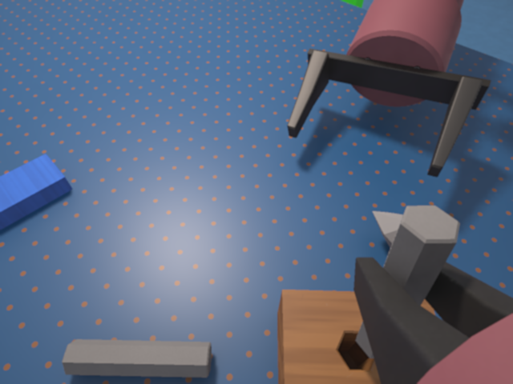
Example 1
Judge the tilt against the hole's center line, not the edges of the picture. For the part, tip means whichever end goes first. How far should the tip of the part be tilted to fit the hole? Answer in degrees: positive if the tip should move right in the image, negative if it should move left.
-2°
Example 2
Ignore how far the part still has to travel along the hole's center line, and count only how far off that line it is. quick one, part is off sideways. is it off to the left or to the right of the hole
to the right
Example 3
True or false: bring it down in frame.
True
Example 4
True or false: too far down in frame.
False
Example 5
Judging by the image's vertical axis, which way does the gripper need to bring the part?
Down
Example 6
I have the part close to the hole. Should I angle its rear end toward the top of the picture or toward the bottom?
Bottom
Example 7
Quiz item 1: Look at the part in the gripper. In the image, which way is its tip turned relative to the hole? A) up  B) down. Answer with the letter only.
B
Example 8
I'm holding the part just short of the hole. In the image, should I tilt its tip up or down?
Up
